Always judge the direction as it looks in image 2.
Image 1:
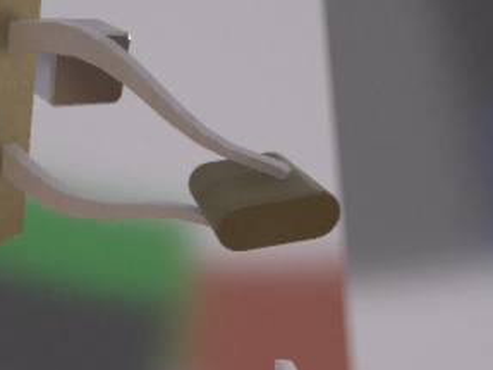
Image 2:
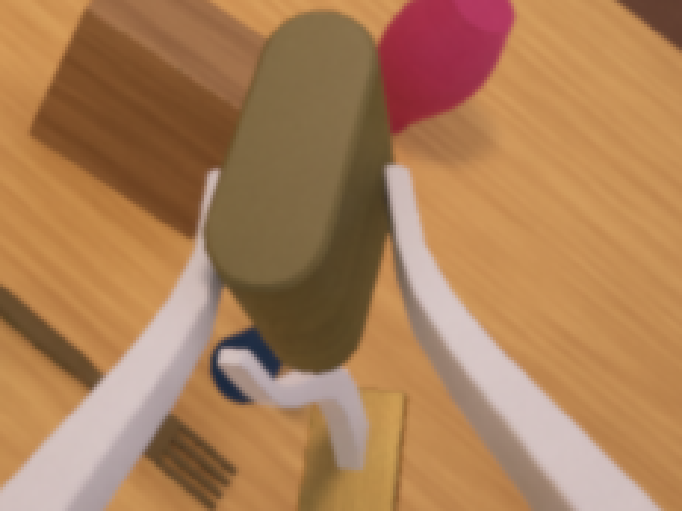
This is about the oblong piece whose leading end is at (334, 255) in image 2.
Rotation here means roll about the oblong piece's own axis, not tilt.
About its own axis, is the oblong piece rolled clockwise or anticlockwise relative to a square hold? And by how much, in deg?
17° clockwise
